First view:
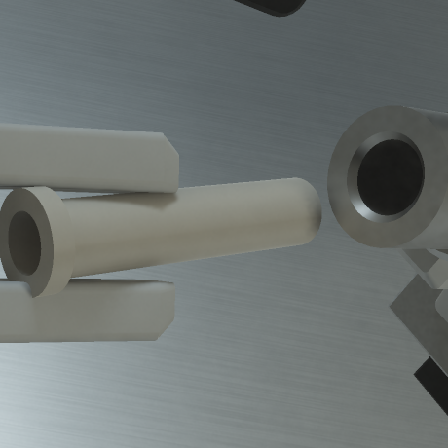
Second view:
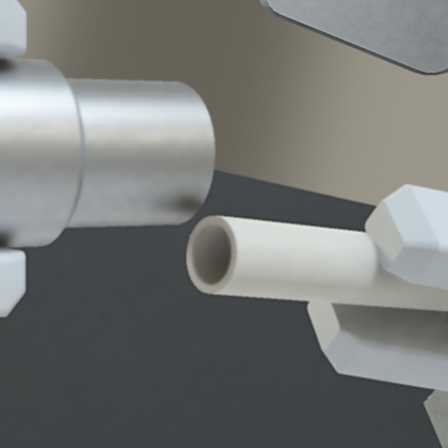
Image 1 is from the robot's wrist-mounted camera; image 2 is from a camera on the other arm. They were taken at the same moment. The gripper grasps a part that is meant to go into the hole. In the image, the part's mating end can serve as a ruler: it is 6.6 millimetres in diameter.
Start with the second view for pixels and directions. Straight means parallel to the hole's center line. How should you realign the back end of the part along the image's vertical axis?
Tilt it up

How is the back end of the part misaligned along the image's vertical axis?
Tilted down

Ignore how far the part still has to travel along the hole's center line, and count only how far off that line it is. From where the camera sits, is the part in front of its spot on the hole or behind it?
in front

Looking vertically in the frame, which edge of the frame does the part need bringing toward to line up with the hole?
The top edge

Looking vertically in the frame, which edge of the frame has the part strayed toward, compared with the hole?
The bottom edge

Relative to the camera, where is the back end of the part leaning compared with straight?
Away from the camera

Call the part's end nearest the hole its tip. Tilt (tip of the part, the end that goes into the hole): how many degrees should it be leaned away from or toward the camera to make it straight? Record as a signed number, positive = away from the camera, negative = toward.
3°
